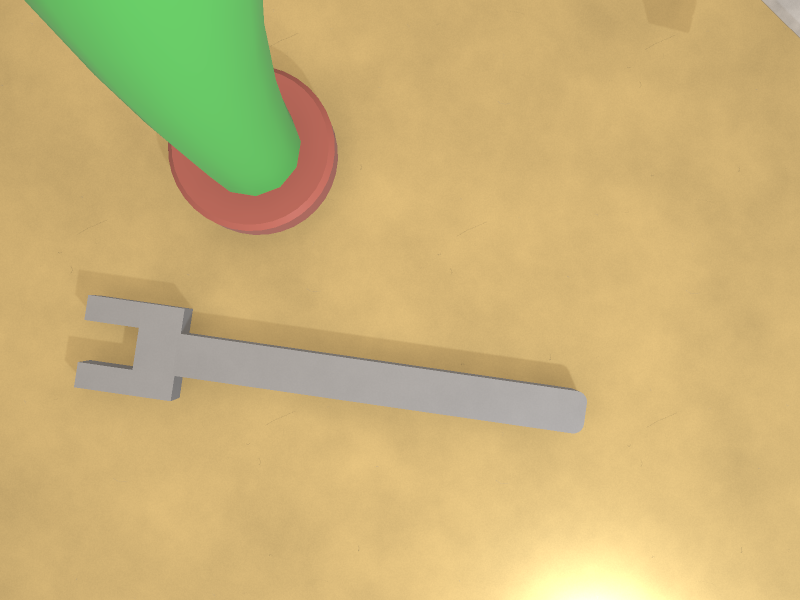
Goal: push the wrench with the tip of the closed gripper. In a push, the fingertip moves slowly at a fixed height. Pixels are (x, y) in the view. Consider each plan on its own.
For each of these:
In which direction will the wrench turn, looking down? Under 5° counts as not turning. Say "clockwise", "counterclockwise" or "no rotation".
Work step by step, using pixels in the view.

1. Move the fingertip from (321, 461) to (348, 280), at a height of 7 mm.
Center of mass: (311, 372)
Looking along the push, its line passes 13 mm right of the center of mass.
Pushing on the right turns it counterclockwise.
Answer: counterclockwise

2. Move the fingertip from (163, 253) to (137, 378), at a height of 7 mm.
Center of mass: (311, 372)
Looking along the push, its line passes 93 mm right of the center of mass.
Pushing on the right turns it counterclockwise.
Answer: counterclockwise

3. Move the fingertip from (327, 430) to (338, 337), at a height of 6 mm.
Center of mass: (311, 372)
Looking along the push, its line passes 12 mm right of the center of mass.
Pushing on the right turns it counterclockwise.
Answer: counterclockwise
